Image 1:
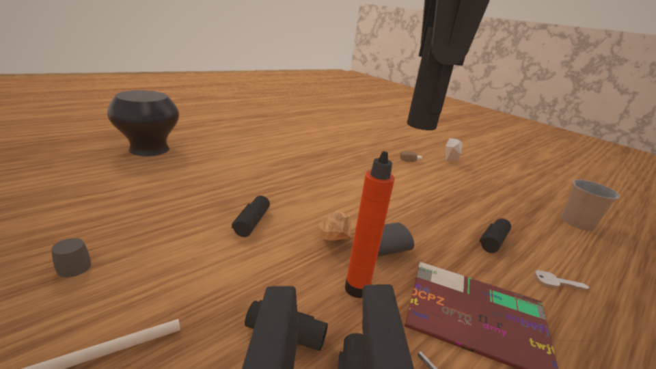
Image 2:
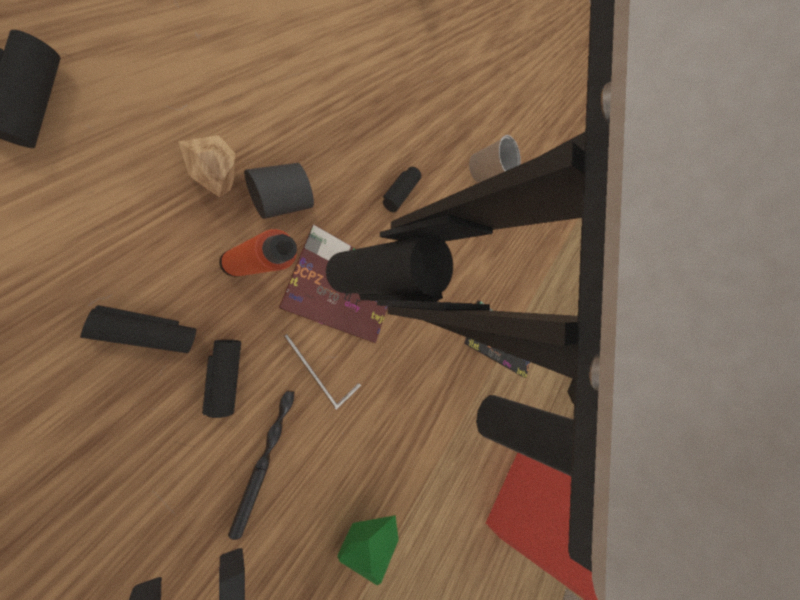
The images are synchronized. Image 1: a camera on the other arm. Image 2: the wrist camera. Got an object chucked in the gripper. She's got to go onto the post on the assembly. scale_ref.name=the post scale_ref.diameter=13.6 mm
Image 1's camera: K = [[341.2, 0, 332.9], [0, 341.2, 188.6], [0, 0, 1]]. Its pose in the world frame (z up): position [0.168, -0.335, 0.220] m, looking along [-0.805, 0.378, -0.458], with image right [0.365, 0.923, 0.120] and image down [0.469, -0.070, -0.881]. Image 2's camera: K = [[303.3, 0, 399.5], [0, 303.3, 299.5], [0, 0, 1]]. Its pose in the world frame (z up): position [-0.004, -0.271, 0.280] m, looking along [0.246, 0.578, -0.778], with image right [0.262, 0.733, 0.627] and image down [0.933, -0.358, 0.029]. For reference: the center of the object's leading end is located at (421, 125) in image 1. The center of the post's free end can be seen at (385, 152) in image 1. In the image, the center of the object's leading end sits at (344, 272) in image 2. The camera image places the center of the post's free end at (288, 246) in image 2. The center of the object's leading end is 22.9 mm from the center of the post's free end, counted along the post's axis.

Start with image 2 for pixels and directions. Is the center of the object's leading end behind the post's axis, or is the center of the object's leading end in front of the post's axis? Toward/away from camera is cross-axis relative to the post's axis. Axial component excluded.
Behind
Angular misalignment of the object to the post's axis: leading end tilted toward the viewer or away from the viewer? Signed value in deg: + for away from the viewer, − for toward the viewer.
0.0
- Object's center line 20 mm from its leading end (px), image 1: (429, 90)
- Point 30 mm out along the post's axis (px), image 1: (394, 105)
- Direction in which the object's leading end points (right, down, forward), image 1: [-0.12, 0.88, 0.46]
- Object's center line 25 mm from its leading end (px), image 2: (379, 269)
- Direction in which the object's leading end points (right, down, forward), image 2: [-0.63, -0.03, 0.78]
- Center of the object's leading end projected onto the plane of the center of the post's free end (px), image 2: (321, 274)
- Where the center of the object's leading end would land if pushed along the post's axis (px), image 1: (412, 162)
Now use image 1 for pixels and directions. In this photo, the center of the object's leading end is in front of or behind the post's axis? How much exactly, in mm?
7 mm in front
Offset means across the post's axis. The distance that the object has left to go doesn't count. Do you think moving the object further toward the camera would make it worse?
Yes
